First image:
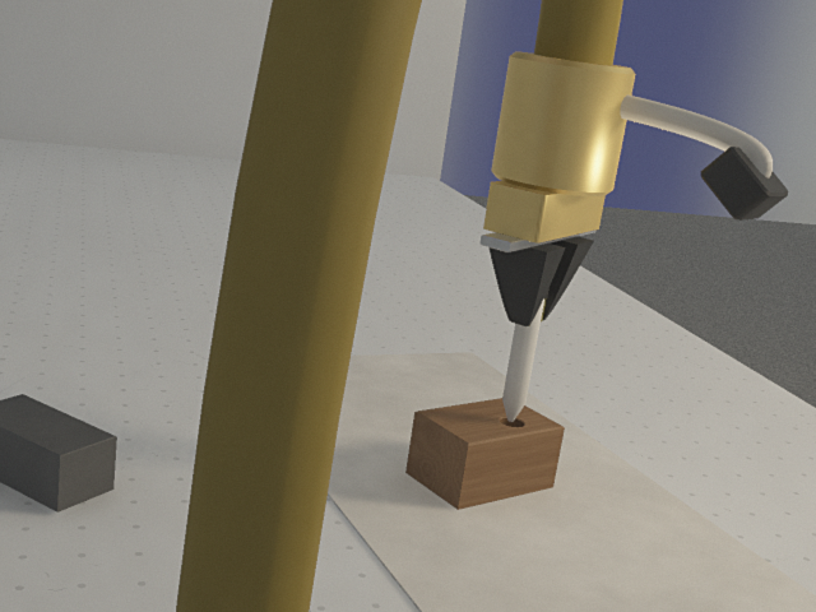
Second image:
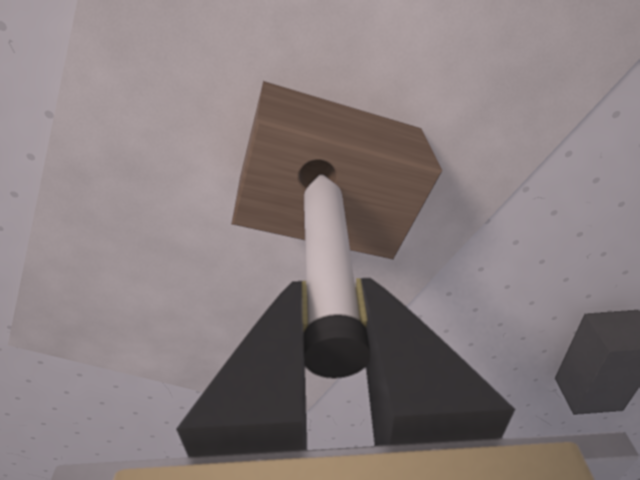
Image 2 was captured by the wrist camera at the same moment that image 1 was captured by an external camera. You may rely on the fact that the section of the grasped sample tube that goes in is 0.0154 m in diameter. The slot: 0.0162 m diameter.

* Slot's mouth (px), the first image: x=512, y=421
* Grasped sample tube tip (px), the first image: x=510, y=420
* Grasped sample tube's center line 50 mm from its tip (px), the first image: x=523, y=347
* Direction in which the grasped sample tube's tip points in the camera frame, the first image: [-0.13, 0.95, 0.27]
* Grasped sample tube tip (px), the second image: x=321, y=179
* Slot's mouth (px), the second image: x=317, y=176
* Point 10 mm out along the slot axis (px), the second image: x=318, y=189
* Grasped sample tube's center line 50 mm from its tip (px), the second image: x=328, y=255
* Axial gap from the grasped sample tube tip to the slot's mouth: 1.2 mm
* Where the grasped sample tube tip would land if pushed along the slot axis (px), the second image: x=321, y=177
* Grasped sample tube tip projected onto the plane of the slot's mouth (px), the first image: x=510, y=422
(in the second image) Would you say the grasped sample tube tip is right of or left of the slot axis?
Right
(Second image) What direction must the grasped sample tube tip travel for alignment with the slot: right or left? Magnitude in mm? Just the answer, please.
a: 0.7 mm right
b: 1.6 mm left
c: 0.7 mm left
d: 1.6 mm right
b
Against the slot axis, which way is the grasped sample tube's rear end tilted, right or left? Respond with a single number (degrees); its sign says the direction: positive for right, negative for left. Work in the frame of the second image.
0
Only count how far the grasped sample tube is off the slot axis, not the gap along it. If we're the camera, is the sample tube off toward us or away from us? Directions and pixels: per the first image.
toward us
